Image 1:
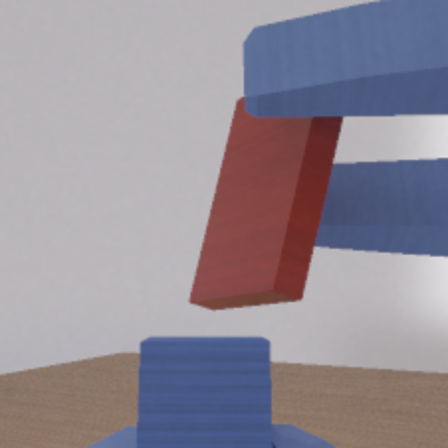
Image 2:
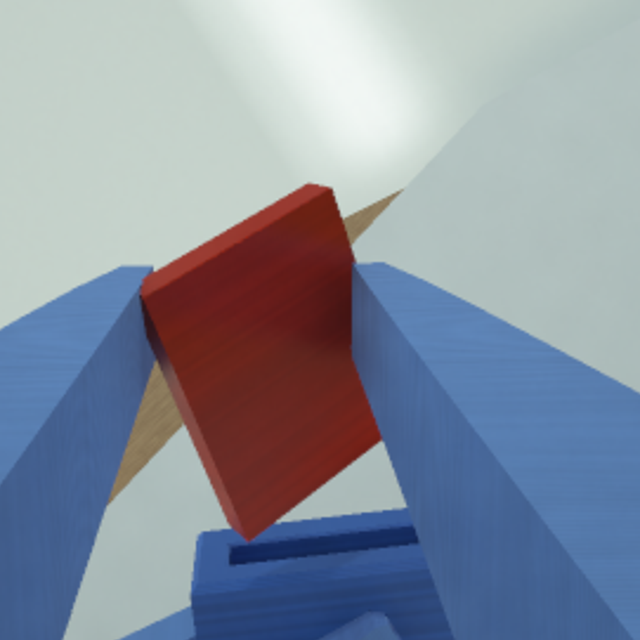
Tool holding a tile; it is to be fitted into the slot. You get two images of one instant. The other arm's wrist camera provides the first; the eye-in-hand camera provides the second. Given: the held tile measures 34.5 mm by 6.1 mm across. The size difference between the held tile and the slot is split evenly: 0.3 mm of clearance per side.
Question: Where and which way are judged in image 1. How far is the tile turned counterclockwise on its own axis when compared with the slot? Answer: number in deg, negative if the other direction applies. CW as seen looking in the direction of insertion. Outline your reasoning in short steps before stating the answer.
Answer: Across its leading end, its midline runs from (225, 297) to (253, 306)
Matched to the slot, that would run from (223, 298) to (255, 305)
So it's rolled about 30° counterclockwise
Answer: 30
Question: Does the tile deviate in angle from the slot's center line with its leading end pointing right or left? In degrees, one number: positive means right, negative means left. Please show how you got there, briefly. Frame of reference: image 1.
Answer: Leading end at (239, 302)
30 mm back along its center line: (274, 153)
If it were straight, that would be at (238, 165)
The difference has a component of 34.2 px right
At about 5.05 px/mm, that's 34.2 / 5.05 = 6.8 mm
Its rear end leans asin(6.8 / 30) = 13° that way, so its leading end points left
Answer: -13
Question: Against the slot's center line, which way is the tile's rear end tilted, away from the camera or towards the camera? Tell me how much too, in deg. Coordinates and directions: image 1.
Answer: towards, 12 degrees
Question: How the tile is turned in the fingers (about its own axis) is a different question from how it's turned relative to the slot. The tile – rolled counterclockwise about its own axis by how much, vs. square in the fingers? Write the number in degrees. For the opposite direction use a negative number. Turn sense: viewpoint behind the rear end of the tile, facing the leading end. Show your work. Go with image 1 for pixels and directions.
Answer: Across its leading end, its midline runs from (225, 297) to (253, 306)
Square in the fingers, that would run from (223, 298) to (255, 305)
So it's rolled about 33° counterclockwise
Answer: 33
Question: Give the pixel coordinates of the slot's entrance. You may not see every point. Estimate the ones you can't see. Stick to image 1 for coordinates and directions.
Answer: (213, 378)
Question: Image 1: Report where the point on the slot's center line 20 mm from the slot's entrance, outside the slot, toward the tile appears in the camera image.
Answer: (213, 280)
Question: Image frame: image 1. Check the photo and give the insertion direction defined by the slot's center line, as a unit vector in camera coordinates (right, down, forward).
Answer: [0.00, 0.96, -0.30]
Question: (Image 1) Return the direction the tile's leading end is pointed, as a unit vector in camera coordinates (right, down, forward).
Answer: [-0.23, 0.97, -0.08]
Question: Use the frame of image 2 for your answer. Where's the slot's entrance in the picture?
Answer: (328, 542)
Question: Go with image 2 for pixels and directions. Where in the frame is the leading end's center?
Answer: (321, 472)
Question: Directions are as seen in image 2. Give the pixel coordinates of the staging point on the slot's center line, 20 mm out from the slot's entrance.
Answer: (315, 434)
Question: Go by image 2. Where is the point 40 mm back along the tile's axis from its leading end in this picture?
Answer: (243, 267)
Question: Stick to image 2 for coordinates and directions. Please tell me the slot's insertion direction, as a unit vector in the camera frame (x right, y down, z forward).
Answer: [0.12, 0.98, 0.15]
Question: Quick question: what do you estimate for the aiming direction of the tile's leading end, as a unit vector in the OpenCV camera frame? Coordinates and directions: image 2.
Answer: [0.32, 0.88, 0.36]
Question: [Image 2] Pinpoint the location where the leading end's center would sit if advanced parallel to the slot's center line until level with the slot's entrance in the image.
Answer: (331, 557)
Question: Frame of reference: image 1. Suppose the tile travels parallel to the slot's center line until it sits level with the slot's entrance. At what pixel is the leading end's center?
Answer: (240, 378)
